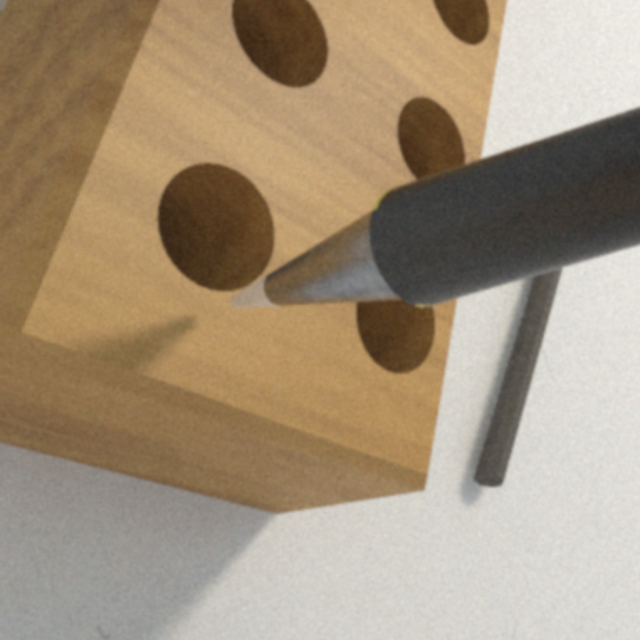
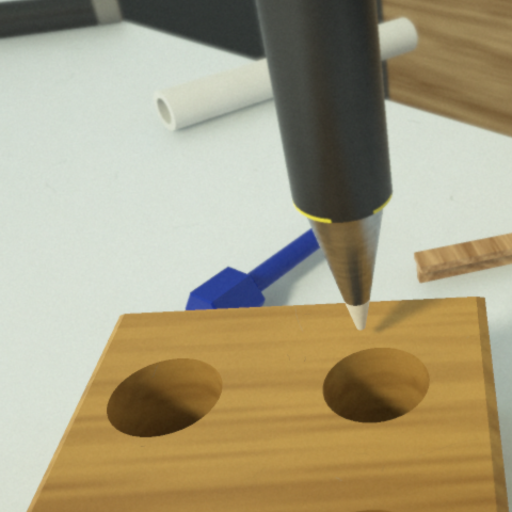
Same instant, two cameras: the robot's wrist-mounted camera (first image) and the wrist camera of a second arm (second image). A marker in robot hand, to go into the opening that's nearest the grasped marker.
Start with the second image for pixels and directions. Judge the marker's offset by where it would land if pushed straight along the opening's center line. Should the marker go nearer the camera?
Yes

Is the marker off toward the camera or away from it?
away

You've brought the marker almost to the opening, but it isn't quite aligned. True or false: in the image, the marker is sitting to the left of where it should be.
True

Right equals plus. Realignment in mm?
2 mm

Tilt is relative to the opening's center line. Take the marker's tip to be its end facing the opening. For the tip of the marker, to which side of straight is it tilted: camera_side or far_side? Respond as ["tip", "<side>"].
["tip", "far_side"]

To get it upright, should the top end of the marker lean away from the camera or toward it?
away
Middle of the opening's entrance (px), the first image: (219, 226)
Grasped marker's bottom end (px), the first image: (235, 301)
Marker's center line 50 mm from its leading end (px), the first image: (546, 205)
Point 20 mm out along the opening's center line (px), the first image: (330, 196)
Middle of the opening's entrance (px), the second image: (376, 383)
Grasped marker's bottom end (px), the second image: (361, 327)
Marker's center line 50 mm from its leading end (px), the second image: (327, 81)
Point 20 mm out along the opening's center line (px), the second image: (366, 294)
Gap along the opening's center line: 4 mm
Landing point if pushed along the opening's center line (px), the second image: (362, 341)
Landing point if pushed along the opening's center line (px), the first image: (215, 306)

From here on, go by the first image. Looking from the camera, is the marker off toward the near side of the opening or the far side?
Near side
